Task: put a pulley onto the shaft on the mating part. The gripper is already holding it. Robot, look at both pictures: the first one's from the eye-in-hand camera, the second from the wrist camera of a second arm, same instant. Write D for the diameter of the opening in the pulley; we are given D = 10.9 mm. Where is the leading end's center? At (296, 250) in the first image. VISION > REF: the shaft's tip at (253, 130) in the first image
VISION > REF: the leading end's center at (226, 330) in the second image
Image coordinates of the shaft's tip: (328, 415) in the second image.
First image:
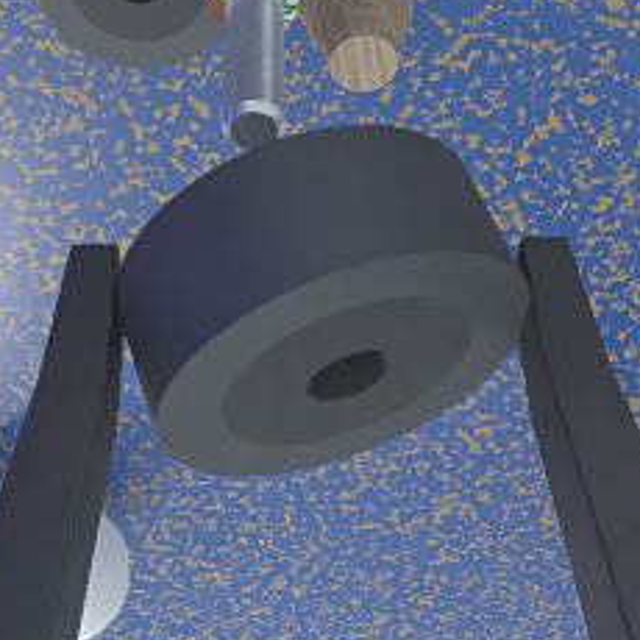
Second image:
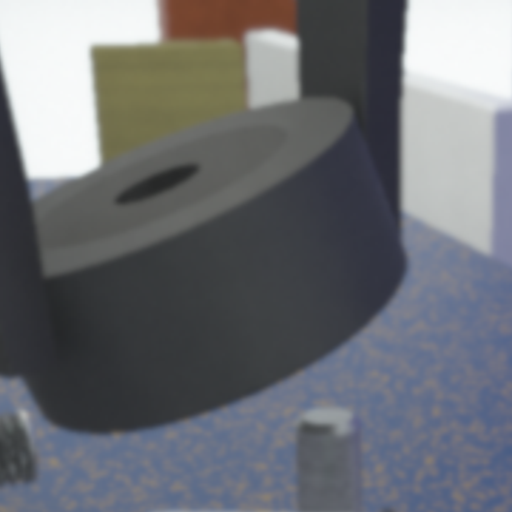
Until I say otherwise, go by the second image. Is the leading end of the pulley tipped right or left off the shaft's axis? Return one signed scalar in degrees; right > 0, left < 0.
21
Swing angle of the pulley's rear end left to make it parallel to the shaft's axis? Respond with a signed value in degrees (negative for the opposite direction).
-21
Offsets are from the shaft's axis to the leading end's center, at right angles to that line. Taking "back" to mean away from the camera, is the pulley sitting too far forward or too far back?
too far back
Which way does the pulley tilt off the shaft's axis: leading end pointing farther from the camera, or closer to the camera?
farther
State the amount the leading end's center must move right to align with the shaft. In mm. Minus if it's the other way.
12.2
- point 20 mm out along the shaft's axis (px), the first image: (253, 237)
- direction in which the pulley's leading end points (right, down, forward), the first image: [-0.32, -0.79, 0.52]
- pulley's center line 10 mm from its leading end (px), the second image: (192, 257)
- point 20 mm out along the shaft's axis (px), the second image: (324, 257)
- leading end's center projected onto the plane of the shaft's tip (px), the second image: (230, 405)
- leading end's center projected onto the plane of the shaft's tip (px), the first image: (294, 199)
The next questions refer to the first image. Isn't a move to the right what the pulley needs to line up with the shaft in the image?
No
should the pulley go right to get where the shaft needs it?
no
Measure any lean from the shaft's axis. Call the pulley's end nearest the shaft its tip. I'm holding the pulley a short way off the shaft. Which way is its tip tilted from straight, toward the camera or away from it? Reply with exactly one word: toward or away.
toward
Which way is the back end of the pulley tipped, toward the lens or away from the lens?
Away from the lens
